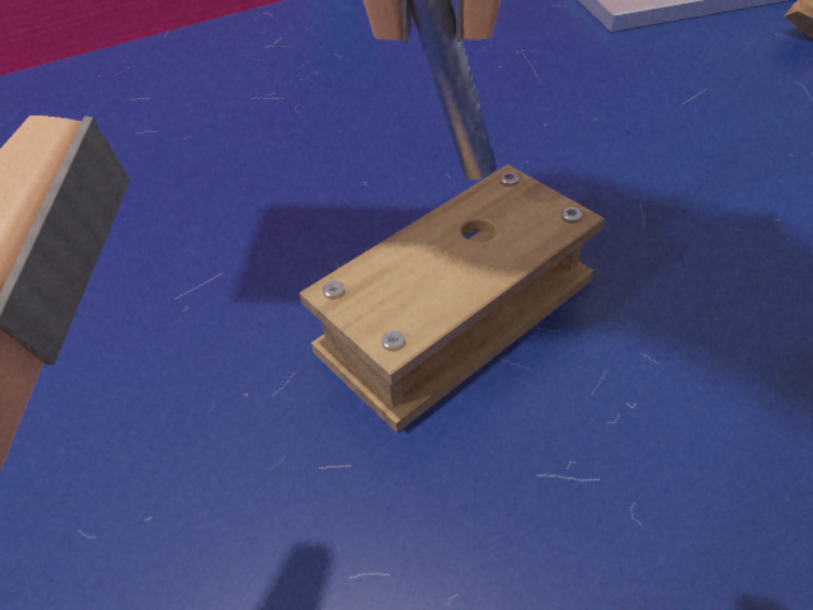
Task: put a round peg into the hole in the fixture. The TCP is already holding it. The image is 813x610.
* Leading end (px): (479, 169)
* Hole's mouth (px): (478, 229)
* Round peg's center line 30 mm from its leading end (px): (442, 45)
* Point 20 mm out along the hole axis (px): (481, 158)
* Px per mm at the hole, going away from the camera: 2.8
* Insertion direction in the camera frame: [0.05, 0.68, 0.73]
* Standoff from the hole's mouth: 12.8 mm
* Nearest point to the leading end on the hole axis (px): (480, 185)
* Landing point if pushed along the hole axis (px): (478, 213)
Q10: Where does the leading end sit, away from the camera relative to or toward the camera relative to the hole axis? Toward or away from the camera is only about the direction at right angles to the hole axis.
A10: Away
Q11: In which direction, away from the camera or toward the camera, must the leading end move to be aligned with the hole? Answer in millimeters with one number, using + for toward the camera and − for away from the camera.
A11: 6.0
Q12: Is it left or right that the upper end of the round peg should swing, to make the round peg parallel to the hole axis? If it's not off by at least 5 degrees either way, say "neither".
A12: Right
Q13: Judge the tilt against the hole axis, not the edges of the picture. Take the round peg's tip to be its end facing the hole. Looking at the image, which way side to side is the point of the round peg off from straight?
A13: Right
